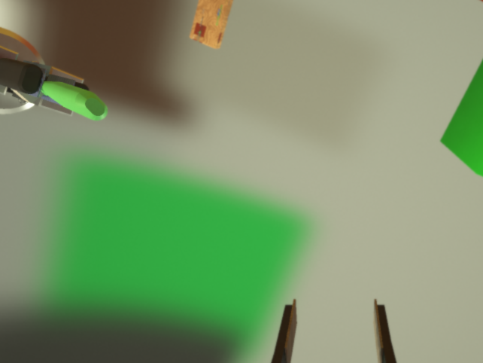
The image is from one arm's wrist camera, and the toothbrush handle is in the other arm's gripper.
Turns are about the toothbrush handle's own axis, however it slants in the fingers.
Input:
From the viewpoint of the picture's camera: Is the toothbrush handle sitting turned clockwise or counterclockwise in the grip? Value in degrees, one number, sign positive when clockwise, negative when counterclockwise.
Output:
+28
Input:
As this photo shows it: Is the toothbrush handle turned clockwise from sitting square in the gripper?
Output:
yes
